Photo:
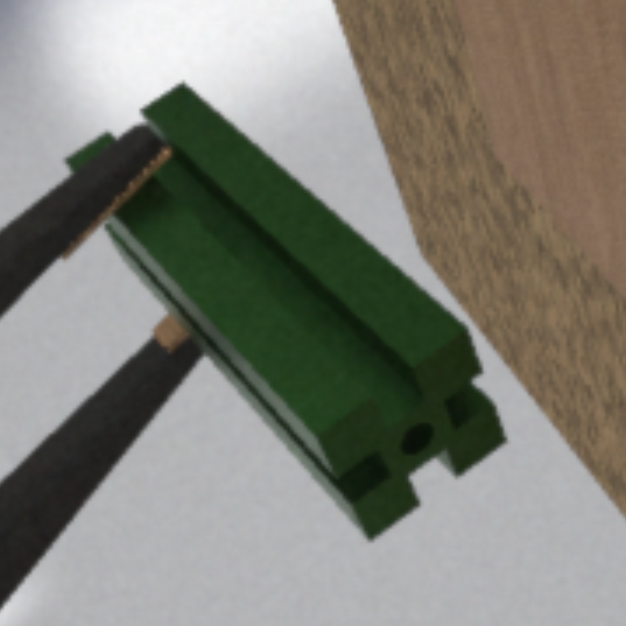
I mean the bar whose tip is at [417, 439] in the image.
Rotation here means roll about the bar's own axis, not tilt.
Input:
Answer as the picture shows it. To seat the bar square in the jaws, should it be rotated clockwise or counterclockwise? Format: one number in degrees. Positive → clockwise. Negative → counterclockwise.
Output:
-13.5

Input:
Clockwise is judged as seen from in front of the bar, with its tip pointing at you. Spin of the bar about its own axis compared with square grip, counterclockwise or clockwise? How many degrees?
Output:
clockwise, 13.5°

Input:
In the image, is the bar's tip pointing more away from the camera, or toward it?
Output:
toward
